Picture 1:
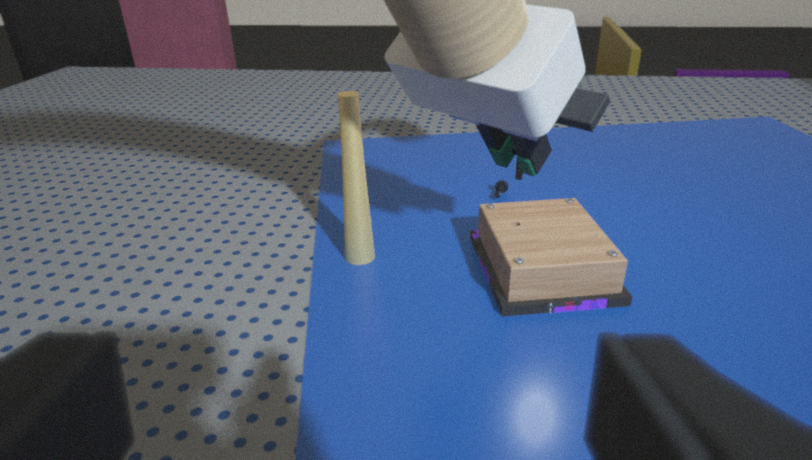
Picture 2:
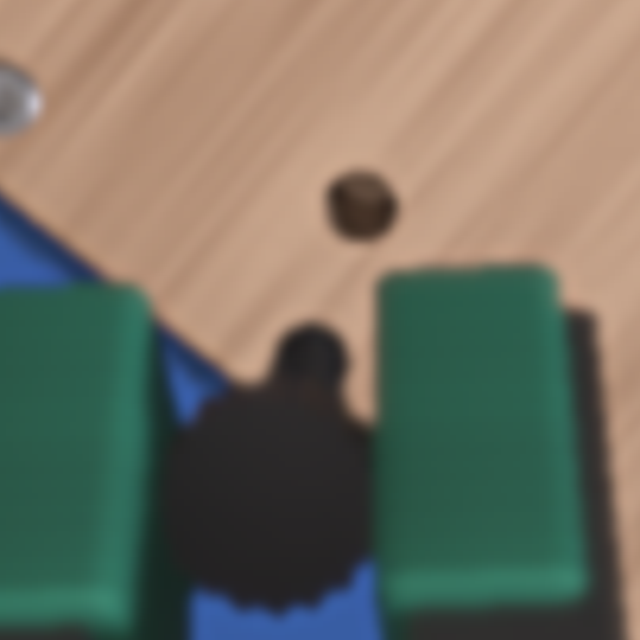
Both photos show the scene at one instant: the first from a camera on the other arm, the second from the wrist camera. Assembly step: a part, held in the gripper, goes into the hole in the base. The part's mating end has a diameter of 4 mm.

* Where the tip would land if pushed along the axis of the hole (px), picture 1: [515, 223]
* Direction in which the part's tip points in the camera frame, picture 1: [0.02, 0.87, 0.48]
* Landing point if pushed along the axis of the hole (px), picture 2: [353, 206]
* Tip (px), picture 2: [312, 356]
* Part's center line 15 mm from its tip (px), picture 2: [277, 481]
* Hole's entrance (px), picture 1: [515, 223]
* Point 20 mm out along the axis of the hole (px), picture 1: [518, 191]
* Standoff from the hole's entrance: 27.5 mm
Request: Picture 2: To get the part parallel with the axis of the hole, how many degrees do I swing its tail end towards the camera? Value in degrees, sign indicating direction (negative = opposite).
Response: 0
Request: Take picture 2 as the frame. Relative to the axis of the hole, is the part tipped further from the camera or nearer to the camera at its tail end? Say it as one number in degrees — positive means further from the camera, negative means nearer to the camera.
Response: 0
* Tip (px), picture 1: [518, 178]
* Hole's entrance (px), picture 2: [360, 207]
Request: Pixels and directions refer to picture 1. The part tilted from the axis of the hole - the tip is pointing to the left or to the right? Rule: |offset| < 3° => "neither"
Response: neither
